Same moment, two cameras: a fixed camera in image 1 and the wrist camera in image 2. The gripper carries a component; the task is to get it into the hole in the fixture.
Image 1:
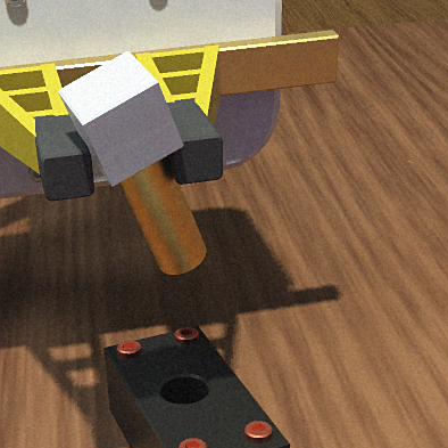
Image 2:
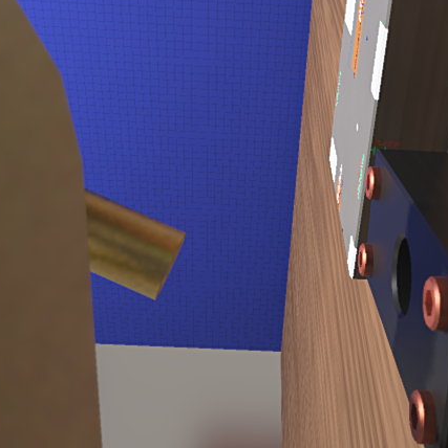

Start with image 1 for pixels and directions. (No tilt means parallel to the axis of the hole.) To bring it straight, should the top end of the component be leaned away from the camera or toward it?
Lean it 13 degrees away from the camera.
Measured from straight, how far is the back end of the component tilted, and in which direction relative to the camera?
13°, toward the camera
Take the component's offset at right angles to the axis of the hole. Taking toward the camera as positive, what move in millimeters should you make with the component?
-0.8 mm
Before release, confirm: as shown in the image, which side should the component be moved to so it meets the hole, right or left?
Left
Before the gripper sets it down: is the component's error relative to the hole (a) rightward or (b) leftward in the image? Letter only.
a
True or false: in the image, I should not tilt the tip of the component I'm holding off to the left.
False
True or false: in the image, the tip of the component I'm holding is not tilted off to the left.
True
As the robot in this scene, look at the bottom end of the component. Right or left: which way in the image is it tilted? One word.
right
